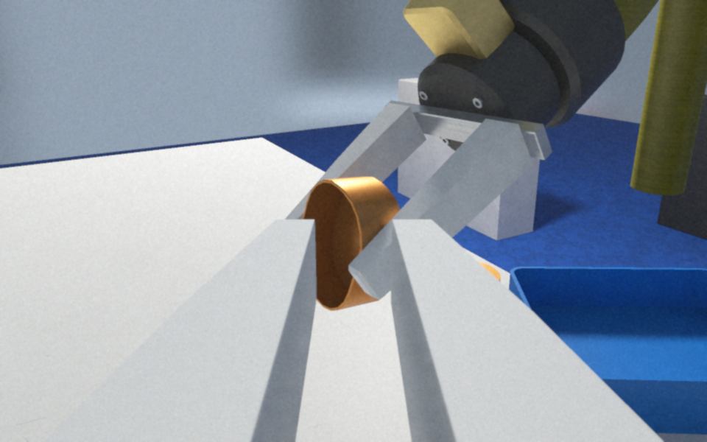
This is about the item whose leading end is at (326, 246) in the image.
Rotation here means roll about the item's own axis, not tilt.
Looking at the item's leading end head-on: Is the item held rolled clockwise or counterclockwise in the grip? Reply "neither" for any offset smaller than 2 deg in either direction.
clockwise

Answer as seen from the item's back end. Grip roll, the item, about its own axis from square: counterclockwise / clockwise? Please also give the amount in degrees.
counterclockwise, 17.6 deg
